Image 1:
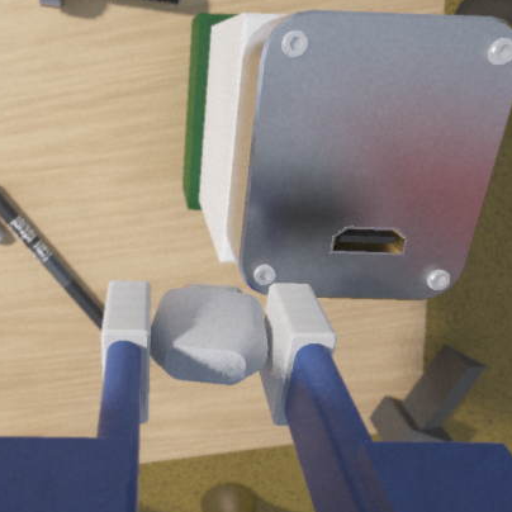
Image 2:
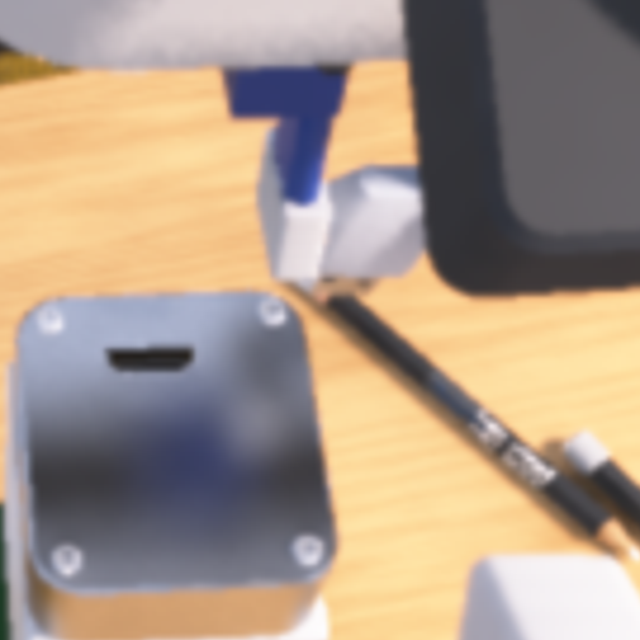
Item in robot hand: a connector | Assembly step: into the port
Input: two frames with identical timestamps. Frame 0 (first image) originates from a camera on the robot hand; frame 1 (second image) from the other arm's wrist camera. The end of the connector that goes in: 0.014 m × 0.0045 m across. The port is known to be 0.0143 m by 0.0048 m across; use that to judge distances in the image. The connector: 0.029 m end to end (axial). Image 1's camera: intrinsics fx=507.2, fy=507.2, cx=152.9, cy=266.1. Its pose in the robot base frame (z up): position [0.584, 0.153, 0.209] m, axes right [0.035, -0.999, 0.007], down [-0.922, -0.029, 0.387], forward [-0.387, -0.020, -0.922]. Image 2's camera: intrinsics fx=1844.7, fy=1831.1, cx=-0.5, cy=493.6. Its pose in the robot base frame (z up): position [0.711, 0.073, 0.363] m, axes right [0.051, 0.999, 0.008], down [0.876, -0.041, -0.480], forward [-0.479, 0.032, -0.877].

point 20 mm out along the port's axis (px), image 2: (160, 288)
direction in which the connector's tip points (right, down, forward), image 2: [-0.17, 0.43, 0.89]
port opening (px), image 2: (150, 359)
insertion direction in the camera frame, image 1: [-0.01, -0.39, 0.92]
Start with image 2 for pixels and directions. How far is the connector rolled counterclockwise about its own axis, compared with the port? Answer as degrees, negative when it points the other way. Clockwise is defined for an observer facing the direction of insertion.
1
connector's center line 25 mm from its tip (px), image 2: (389, 196)
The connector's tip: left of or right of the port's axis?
right
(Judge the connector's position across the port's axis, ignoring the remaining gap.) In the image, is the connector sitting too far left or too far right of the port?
Right
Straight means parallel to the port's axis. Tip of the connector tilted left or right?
Left
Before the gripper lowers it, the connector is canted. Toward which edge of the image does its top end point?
Right
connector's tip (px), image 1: (212, 294)
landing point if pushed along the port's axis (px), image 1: (210, 289)
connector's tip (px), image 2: (335, 283)
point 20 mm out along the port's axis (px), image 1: (417, 281)
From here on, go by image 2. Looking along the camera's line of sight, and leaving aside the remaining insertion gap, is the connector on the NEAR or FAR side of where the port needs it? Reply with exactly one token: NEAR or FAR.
FAR
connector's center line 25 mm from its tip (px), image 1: (206, 353)
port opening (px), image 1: (369, 240)
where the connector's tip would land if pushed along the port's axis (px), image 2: (333, 291)
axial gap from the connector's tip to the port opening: 2 mm
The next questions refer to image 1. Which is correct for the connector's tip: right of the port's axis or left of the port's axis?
left
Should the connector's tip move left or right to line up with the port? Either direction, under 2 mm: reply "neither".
right
